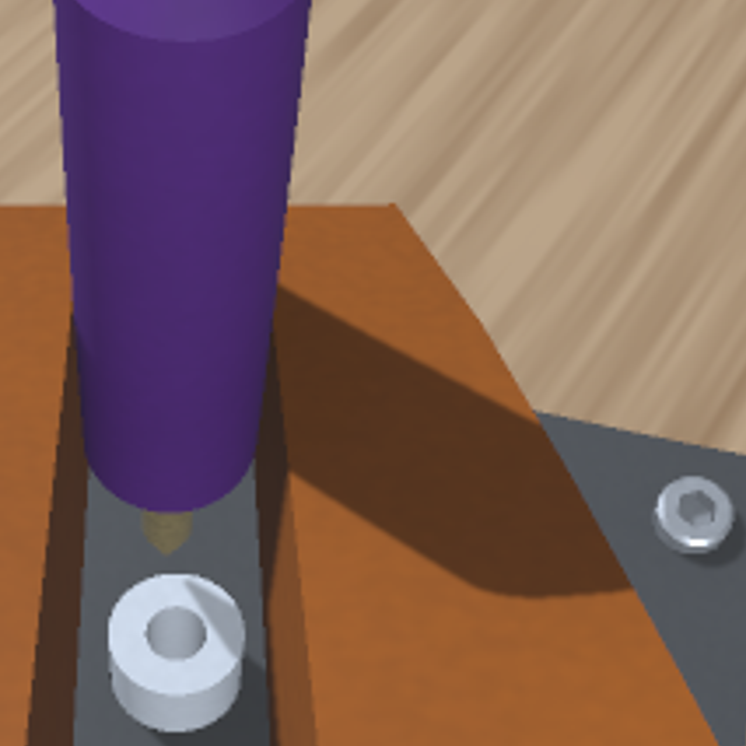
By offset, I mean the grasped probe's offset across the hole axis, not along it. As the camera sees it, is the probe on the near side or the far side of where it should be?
the far side
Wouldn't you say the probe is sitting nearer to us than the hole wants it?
No
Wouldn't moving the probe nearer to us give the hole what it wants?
Yes
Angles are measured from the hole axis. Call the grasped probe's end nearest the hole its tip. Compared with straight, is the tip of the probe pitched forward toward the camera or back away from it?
The tip is pitched back away from the camera.
